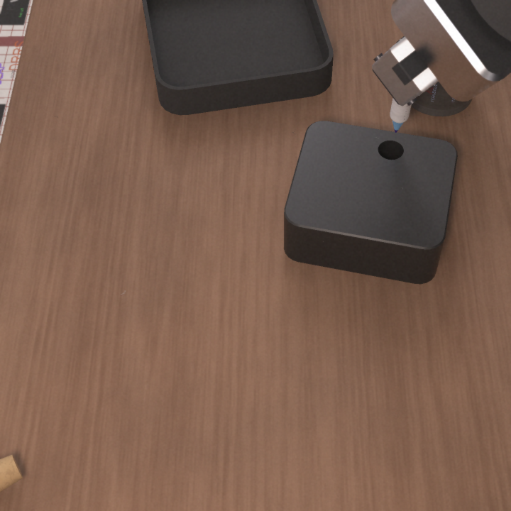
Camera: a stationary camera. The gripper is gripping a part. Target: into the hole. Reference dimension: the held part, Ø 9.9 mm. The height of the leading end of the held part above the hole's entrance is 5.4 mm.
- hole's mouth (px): (390, 150)
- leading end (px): (395, 131)
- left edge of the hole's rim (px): (378, 148)
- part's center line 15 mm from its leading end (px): (398, 118)
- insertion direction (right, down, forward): [0.02, 0.57, 0.82]
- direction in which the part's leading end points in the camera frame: [0.04, 0.35, 0.93]
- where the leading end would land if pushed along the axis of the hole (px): (394, 138)
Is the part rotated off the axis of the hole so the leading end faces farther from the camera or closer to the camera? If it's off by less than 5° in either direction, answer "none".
farther
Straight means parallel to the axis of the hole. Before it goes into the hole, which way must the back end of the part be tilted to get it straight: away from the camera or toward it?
The back end must be tilted 13.8° away from the camera.
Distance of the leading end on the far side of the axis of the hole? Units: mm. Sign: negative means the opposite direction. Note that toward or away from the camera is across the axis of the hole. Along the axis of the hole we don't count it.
8.4
